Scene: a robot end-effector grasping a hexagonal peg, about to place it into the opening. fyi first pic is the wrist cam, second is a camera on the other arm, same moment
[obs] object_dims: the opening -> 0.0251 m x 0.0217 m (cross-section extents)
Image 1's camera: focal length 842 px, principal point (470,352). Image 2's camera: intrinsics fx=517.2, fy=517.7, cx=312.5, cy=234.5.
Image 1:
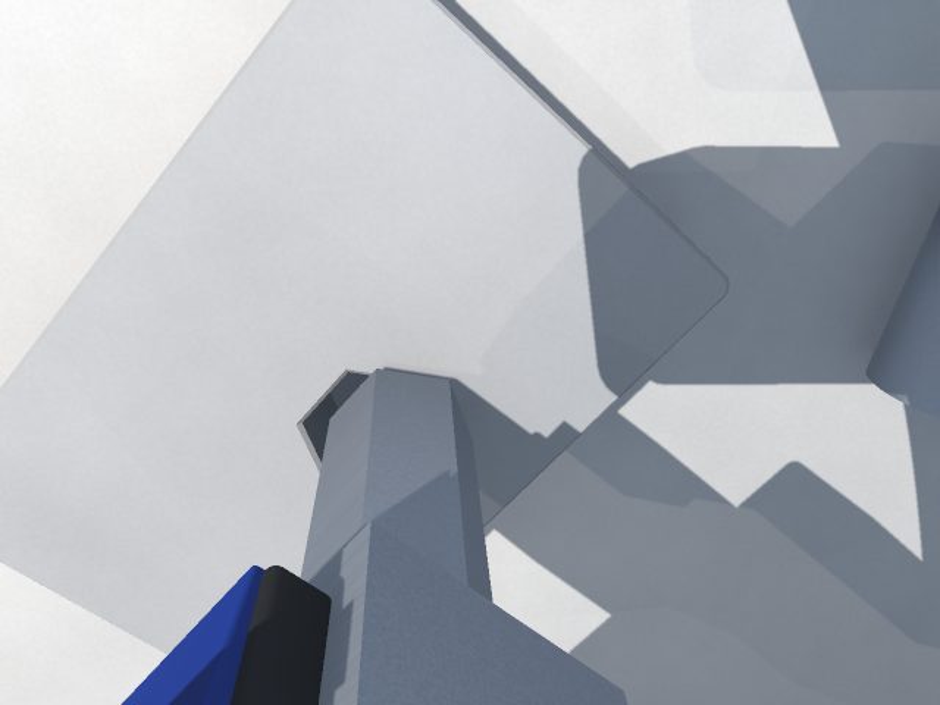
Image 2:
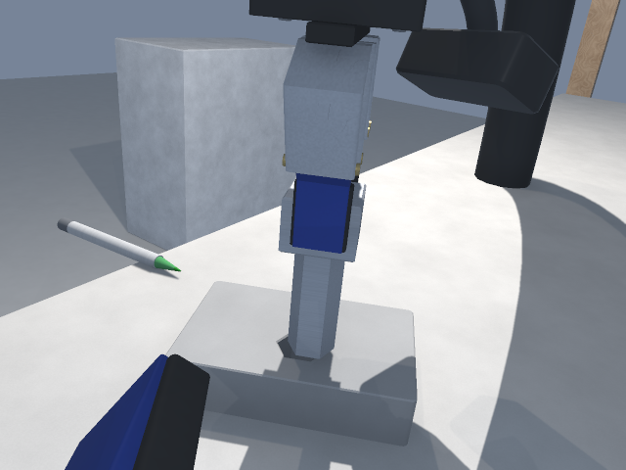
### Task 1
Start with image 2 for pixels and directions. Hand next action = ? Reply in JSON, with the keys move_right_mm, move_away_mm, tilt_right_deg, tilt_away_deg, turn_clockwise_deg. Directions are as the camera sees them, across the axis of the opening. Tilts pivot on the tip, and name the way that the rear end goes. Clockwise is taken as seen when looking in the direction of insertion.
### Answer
{"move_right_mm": -4.9, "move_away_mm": 2.2, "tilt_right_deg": 0, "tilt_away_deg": 0, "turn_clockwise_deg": 0}
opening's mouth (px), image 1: (375,436)
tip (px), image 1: (402,429)
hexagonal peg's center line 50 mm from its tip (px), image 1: (396,648)
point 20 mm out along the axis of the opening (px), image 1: (369,503)
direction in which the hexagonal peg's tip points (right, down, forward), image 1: [-0.06, -0.41, 0.91]
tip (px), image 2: (310,344)
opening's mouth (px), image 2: (301,345)
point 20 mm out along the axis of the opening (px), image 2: (304,312)
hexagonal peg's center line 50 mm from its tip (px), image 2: (319,257)
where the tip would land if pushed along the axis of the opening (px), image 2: (310,349)
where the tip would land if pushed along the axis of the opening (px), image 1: (402,421)
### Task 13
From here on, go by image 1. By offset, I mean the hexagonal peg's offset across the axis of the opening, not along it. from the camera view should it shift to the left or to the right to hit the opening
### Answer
to the left
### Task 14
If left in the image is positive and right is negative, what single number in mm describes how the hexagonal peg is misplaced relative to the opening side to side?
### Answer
-4.4 mm
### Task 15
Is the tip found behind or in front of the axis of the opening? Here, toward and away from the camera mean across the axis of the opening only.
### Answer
in front
